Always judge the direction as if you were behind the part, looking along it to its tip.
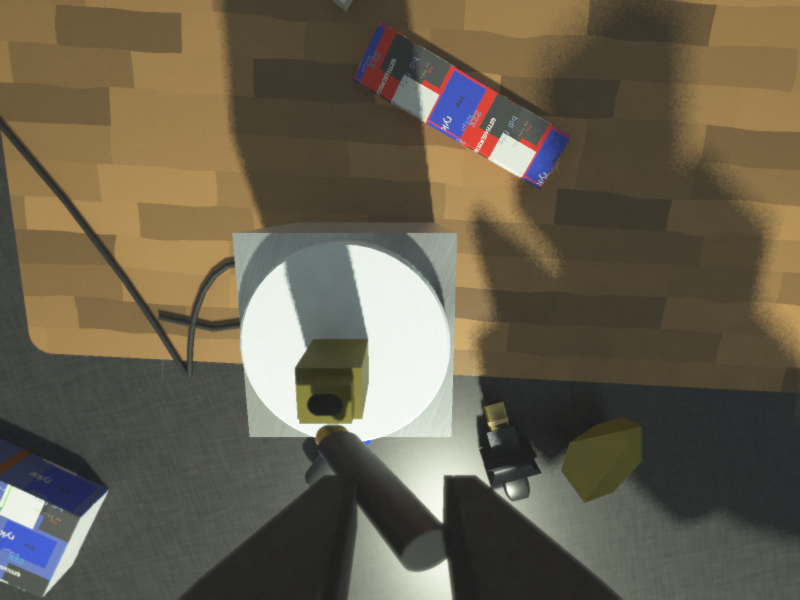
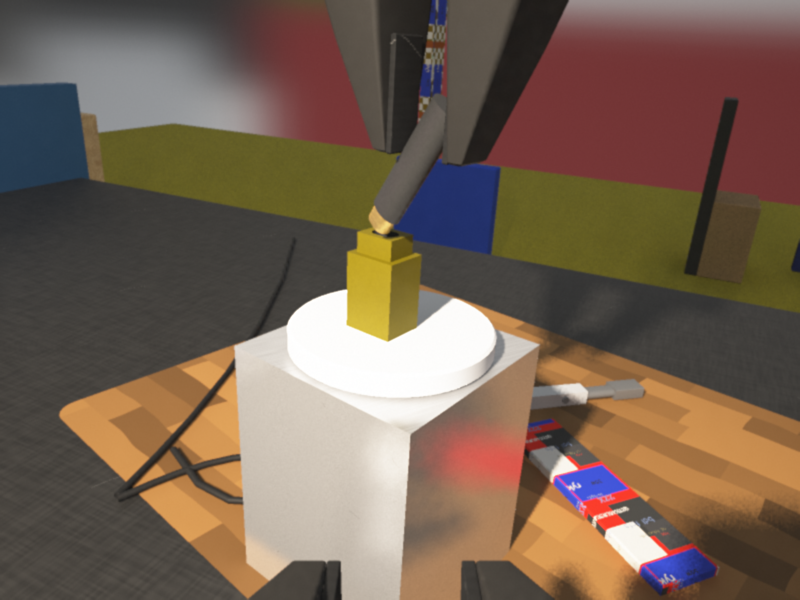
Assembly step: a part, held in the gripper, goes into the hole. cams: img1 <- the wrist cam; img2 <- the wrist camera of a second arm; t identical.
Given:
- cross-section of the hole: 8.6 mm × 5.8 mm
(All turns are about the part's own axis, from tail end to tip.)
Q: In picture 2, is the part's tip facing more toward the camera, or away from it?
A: Away
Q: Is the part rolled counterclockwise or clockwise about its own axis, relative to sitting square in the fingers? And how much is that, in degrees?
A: Clockwise, 17°
